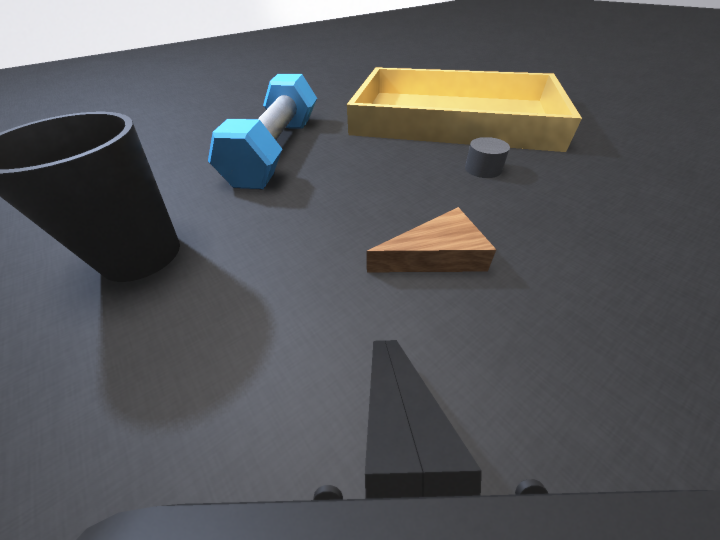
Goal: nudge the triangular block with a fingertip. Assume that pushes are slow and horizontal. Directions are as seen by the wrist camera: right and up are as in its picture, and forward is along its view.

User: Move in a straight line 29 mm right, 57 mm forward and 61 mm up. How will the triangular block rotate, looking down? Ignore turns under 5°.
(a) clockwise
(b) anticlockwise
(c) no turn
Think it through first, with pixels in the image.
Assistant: The push goes from [384, 344] to [421, 234].
In the image, it goes mostly up.
The center of mass is at [438, 245].
The push's line passes left of the center of mass.
Pushing up, left of the center of mass, turns it clockwise.
Answer: a

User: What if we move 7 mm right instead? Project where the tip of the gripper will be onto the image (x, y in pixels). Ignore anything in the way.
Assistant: [398, 344]

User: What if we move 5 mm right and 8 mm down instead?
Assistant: [394, 361]
